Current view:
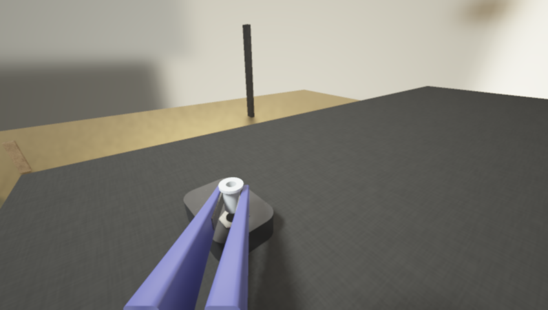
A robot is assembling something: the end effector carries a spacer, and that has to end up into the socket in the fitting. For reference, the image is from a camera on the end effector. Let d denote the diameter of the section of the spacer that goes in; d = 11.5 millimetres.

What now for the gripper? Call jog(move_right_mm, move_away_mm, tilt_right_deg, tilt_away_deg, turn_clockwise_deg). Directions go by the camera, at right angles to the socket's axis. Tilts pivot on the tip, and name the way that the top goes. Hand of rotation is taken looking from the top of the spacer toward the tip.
jog(0.0, 0.1, -1, 0, 0)
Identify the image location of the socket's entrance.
[234, 216]
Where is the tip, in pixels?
[233, 207]
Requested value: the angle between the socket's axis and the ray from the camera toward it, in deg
48.1°
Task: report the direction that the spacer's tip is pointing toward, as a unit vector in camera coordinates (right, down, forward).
[-0.01, 0.90, 0.45]
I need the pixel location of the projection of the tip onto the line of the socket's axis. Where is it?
[233, 207]
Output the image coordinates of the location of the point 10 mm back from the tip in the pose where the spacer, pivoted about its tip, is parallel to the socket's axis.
[231, 195]
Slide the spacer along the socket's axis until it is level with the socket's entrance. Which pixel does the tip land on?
[234, 216]
